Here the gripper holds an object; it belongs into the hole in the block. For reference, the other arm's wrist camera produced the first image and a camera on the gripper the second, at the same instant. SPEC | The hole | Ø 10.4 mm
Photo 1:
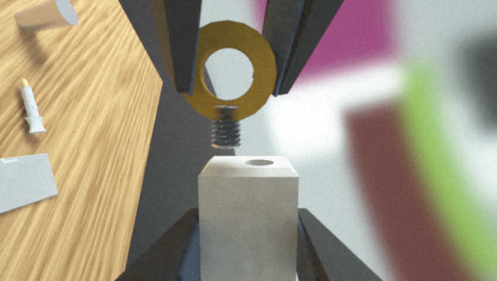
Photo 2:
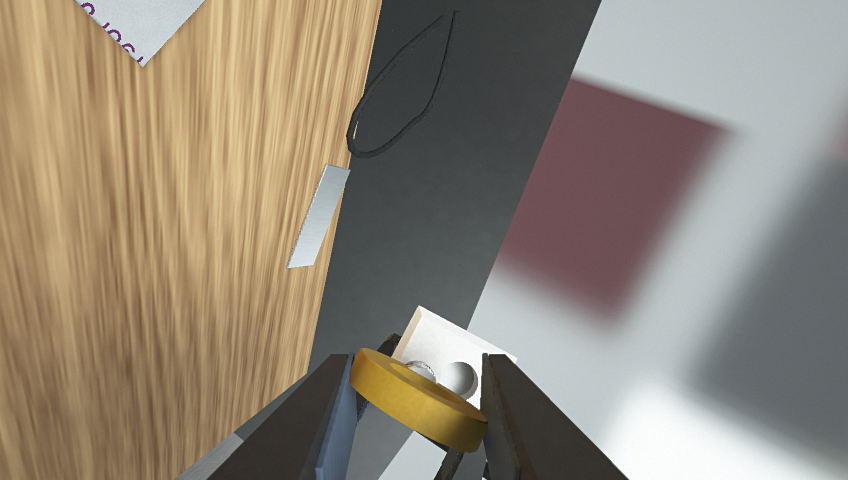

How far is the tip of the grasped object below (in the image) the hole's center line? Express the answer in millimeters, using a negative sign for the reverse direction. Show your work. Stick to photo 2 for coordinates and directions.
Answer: Tip at [415, 379], hole at [459, 381]
Gap along the axis ≈ 6.4 mm
Pushed straight in, it lands at [415, 376]
Its miss has a component of 4.5 px toward the top of the picture
Scale that way ≈ 3.83 px/mm
Offset = 4.5 / 3.83 = 1.2 mm
=> -1.2

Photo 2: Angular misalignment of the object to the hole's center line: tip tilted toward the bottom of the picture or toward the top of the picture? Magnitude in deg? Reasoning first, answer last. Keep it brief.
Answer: Tip at [415, 379]
30 mm back along its center line: [418, 402]
If it were straight, that would be at [414, 399]
The difference has a component of 2.9 px toward the bottom of the picture
At about 5.53 px/mm, that's 2.9 / 5.53 = 0.5 mm
Its back end leans asin(0.5 / 30) = 1° that way, so its tip points toward the top of the picture
=> up, 1°

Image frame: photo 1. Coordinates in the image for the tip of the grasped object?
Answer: [226, 146]

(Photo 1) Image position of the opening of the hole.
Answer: [259, 162]

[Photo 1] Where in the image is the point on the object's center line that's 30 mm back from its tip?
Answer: [228, 51]

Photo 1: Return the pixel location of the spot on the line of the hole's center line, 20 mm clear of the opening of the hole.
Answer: [259, 104]

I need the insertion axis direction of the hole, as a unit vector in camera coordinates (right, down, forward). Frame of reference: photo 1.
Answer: [0.00, 0.99, 0.14]

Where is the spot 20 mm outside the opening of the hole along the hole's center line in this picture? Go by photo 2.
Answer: [467, 392]

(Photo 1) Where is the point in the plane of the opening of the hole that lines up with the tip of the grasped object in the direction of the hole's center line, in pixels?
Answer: [226, 165]
